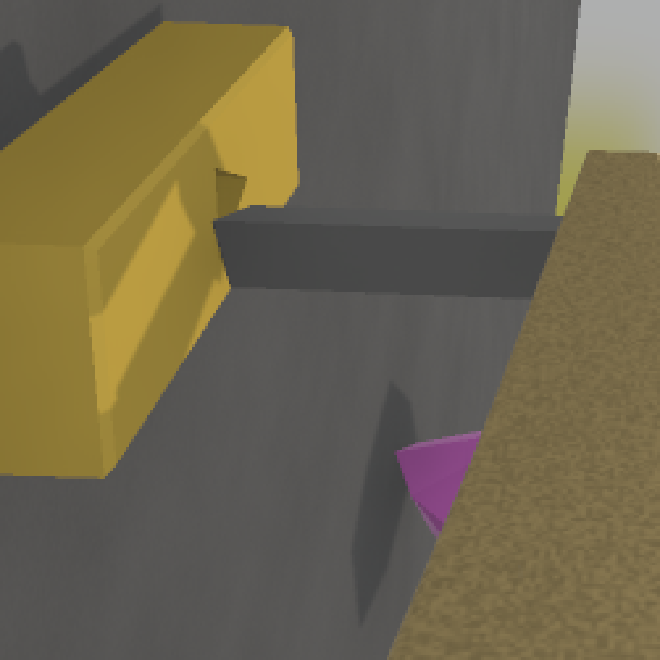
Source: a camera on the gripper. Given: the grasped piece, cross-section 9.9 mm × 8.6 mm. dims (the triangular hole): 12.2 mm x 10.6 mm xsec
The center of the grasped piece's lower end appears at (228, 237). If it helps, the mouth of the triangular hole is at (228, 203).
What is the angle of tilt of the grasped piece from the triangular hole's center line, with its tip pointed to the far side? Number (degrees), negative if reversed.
7
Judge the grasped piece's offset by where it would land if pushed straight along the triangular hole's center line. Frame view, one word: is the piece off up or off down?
down
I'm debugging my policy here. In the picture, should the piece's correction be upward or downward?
Upward
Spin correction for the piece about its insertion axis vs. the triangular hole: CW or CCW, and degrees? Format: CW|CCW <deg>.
CW 13
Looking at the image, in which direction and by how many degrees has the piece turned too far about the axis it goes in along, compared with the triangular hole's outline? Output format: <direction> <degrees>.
counterclockwise 13
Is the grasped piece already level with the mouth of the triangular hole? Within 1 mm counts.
Yes
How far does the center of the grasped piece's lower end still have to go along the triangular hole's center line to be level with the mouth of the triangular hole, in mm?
1 mm
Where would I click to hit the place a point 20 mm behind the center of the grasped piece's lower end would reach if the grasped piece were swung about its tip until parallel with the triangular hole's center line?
(402, 243)
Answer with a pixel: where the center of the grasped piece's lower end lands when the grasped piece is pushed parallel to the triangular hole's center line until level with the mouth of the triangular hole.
(222, 237)
